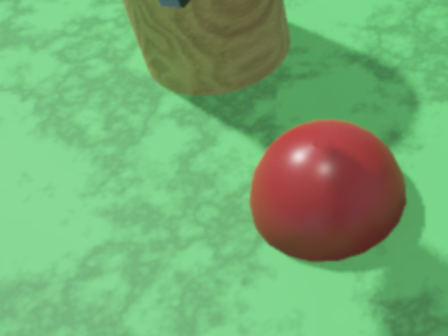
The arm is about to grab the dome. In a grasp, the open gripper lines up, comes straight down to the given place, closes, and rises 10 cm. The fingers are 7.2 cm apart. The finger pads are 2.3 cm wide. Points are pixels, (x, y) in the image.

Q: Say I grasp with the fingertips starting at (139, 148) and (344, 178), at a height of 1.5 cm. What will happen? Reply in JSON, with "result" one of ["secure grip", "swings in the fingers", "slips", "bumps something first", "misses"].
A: {"result": "bumps something first"}
